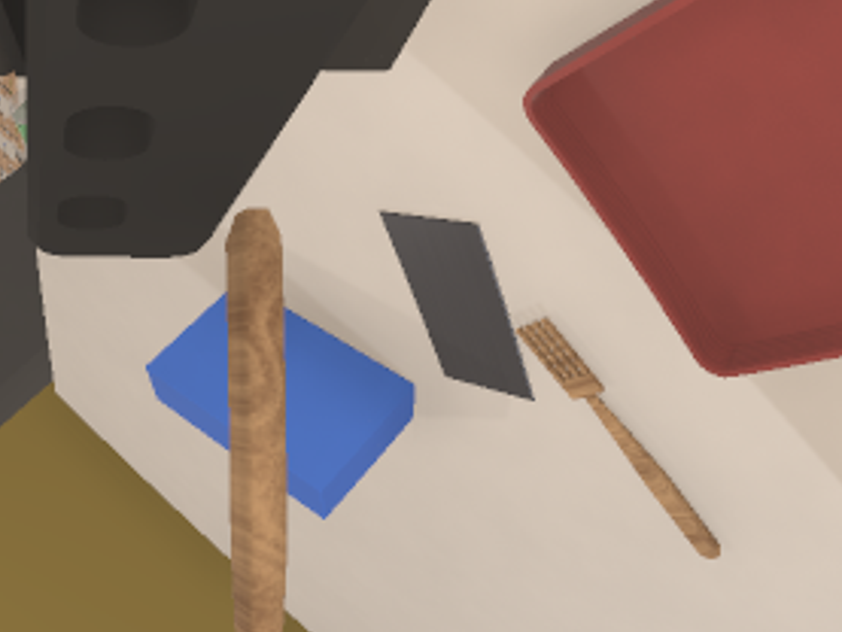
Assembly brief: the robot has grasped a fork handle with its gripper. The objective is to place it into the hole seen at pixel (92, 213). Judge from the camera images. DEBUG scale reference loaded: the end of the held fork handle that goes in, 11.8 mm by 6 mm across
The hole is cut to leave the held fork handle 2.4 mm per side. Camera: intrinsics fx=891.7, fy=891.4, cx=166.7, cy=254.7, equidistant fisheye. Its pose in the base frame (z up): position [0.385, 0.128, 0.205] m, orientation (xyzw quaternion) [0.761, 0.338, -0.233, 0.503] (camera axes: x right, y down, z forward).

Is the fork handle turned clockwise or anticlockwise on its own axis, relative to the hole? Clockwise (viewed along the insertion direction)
clockwise

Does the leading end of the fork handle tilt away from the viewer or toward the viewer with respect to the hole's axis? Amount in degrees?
toward, 9°

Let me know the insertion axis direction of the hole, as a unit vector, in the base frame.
[-0.74, 0.00, -0.67]

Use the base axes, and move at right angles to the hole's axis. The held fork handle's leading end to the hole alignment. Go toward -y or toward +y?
-y

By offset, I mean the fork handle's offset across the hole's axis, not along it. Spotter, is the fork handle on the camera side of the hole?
Yes

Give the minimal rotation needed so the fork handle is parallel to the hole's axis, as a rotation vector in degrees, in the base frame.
[-6, -2, 6]
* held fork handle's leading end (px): (252, 211)
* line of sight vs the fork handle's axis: 80°
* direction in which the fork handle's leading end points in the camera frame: [-0.02, -0.99, 0.12]
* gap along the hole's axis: 2.9 mm
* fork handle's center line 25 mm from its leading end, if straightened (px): (261, 384)
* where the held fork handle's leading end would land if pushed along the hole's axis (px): (251, 192)
